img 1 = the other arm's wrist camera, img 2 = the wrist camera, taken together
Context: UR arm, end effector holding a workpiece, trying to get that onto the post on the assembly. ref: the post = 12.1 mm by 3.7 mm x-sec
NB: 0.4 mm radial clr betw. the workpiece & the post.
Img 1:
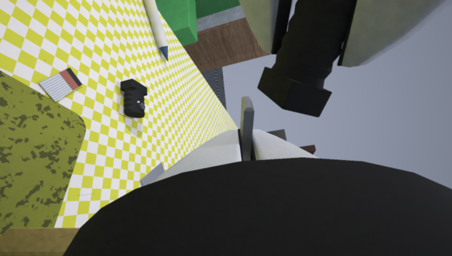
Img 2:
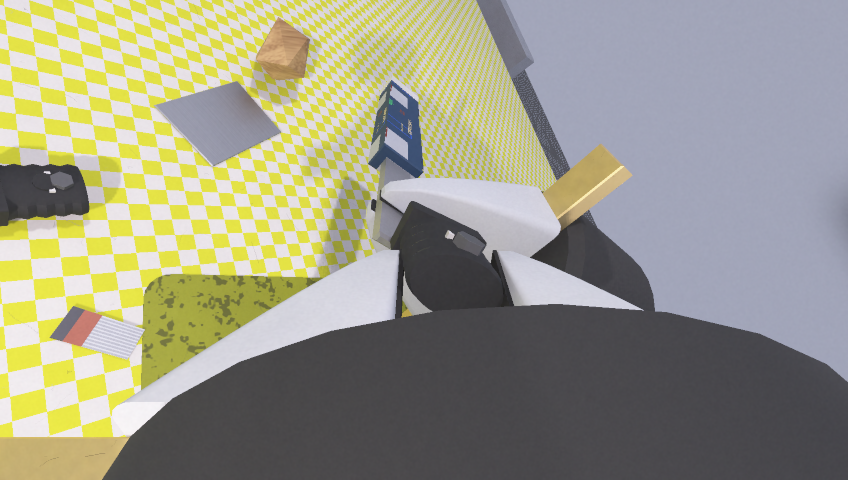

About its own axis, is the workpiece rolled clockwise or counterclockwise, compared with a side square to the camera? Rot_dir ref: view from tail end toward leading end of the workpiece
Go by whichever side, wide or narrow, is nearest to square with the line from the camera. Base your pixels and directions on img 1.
Counterclockwise
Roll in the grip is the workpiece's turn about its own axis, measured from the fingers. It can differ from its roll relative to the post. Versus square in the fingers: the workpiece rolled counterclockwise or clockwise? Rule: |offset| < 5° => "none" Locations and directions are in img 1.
Clockwise
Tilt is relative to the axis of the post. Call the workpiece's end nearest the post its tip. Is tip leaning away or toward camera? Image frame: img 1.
toward
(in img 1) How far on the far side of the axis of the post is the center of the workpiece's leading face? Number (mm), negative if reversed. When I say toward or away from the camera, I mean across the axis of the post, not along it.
-3.4
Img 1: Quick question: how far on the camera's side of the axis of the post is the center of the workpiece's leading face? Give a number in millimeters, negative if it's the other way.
+3.4
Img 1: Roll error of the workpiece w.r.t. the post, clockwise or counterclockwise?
Counterclockwise
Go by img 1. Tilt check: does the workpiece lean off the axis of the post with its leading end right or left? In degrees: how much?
Left, 15°
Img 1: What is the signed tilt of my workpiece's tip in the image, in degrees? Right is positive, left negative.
-15°
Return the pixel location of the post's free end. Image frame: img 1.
(247, 101)
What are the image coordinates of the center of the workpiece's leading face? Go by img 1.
(284, 101)
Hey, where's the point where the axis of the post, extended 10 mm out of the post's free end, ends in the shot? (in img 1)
(249, 75)
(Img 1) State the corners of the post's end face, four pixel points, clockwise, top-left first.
(244, 96), (248, 96), (251, 107), (246, 107)
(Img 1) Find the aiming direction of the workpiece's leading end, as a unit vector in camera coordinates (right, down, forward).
[-0.29, 0.87, 0.39]
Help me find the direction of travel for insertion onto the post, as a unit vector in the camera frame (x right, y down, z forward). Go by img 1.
[0.00, 0.85, 0.53]
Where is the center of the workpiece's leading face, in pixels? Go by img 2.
(434, 237)
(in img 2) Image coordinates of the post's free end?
(392, 246)
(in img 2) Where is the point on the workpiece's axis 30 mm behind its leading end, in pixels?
(456, 286)
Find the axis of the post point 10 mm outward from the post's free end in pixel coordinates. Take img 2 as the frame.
(391, 269)
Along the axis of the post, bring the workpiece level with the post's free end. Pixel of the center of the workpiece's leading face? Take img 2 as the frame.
(434, 231)
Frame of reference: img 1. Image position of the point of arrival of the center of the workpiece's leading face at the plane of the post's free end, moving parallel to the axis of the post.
(283, 108)
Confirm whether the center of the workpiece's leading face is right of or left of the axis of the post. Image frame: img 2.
Right
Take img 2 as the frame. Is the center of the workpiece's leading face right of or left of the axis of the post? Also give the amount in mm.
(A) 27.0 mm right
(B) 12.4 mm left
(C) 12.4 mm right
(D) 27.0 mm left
C
